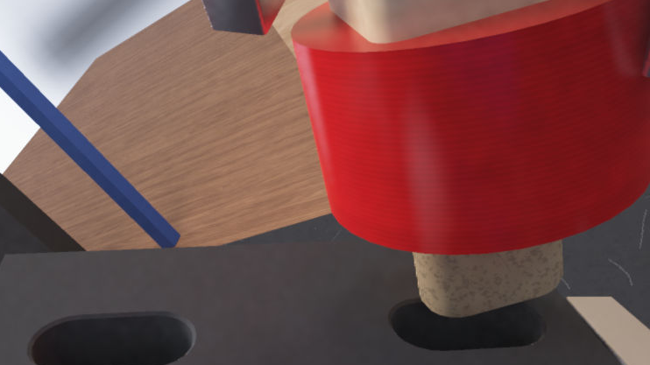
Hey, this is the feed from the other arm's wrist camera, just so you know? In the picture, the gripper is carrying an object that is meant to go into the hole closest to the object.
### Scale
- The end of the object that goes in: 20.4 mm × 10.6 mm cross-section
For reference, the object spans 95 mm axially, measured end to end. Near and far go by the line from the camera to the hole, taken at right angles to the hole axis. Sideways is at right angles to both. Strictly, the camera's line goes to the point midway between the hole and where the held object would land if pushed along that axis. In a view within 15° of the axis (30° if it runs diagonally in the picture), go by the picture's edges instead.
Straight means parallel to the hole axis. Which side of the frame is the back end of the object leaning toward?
Left
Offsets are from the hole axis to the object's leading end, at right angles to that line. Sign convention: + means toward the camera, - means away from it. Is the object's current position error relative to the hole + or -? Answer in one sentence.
The error is -.
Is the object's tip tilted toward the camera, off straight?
No.
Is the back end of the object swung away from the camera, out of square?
No
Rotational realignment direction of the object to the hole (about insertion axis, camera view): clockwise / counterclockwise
clockwise
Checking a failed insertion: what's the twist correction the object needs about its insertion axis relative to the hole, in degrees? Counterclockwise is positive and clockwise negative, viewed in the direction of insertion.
-2°
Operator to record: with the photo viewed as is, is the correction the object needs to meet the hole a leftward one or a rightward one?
Leftward
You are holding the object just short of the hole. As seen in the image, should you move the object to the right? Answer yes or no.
No
